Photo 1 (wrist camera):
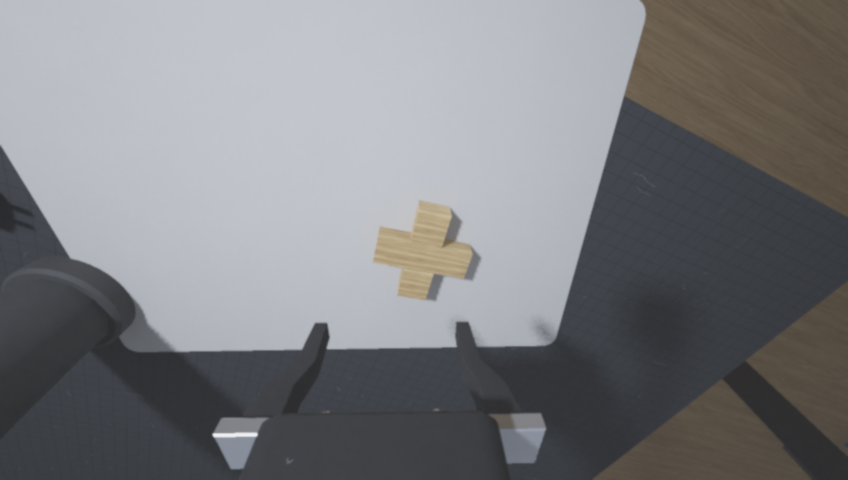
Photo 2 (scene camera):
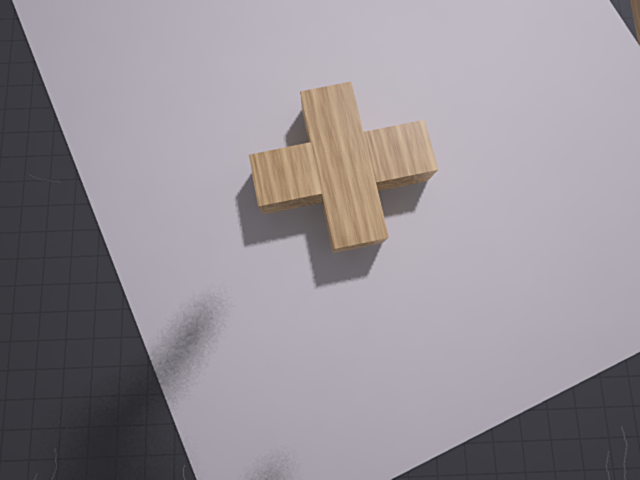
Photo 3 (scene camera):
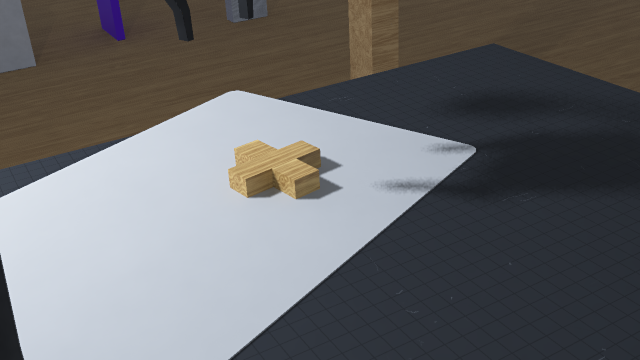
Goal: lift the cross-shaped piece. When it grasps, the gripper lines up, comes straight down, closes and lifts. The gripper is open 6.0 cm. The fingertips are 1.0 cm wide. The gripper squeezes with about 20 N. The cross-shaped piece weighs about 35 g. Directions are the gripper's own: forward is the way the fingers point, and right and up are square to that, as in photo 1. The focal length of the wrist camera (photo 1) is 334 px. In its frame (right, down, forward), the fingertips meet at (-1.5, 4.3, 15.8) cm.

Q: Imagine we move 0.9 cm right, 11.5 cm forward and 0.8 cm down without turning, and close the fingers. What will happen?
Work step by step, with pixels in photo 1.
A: Open fingertips: (374, 230) and (450, 230)
Their height above the table: 1.3 cm
Way in: clear.
The fingers overlap it by 0.4 cm from their tips.
Width at the pads: 5.4 cm
Once gripped, the pads press on it about 15° from head-on.
Weight: about 35 g
Center of mass: (422, 252), 2.4 cm horizontally from the middle of where it's gripped
The pads can hold that.
Answer: It's held firmly, and lifts cleanly.
